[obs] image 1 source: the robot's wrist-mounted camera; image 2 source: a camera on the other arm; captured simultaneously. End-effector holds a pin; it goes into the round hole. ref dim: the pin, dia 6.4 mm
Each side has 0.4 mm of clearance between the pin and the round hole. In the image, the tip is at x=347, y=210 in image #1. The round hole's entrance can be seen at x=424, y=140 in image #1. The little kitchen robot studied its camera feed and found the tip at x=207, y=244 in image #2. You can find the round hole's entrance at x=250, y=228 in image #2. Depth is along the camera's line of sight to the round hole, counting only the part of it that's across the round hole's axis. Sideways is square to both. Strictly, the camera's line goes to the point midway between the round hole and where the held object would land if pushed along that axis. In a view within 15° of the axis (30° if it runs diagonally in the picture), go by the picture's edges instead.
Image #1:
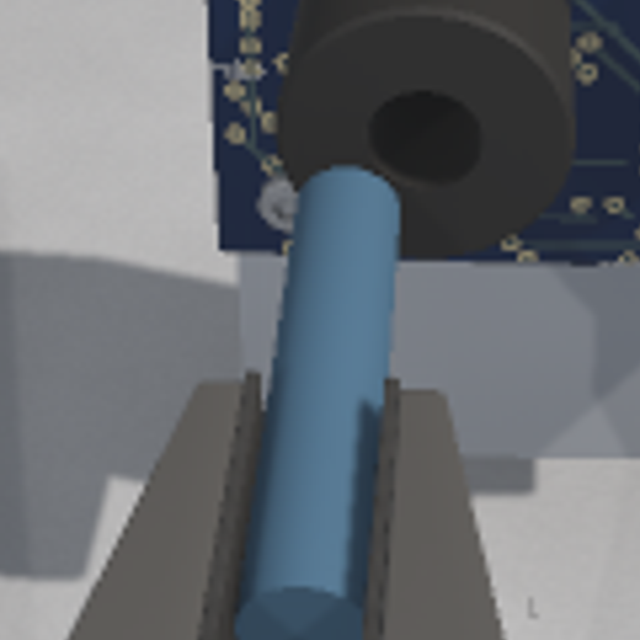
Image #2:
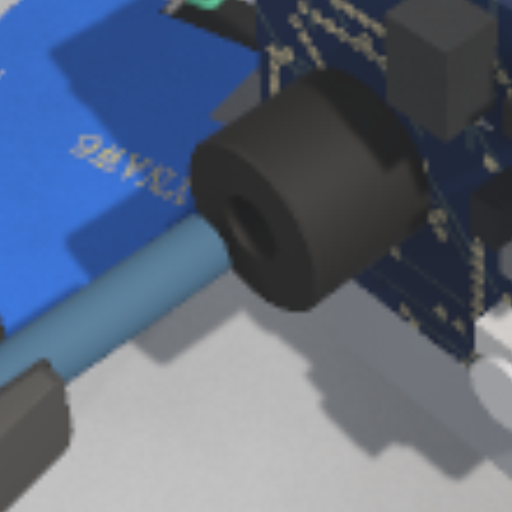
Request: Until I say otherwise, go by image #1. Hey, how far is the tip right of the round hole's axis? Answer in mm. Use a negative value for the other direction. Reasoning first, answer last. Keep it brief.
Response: Tip at x=347, y=210, round hole at x=424, y=140
Gap along the axis ≈ 1.7 mm
Pushed straight in, it lands at x=350, y=195
Its miss has a component of 68.0 px left
Scale that way ≈ 16.28 px/mm
Offset = 68.0 / 16.28 = 4.2 mm
Answer: -4.2
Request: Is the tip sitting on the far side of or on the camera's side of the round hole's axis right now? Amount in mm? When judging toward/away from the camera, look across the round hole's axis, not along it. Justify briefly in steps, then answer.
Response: Image #1: tip at x=347, y=210, round hole at x=424, y=140
Image #2: tip at x=207, y=244, round hole at x=250, y=228
Let g be the gap along the axis, d the offset away from image #1's camera, and s the offset to the right in image #1
s ≈ -4.2 mm
In image #1 it looks 4.7 mm out along the axis: 0.54 g + 0.84 d + 0.03 s = 4.7
In image #2 it looks 4.2 mm out along the axis: 0.9 g + 0.37 d - 0.23 s = 4.2
Solving: g = 1.7 mm, d = 4.7 mm
Answer: far side, 4.7 mm
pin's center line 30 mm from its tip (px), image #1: x=312, y=546
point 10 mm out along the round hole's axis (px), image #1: x=416, y=235
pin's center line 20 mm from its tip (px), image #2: x=40, y=359
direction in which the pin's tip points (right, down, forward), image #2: [0.74, -0.41, 0.53]
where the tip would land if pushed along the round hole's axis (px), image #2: x=220, y=234
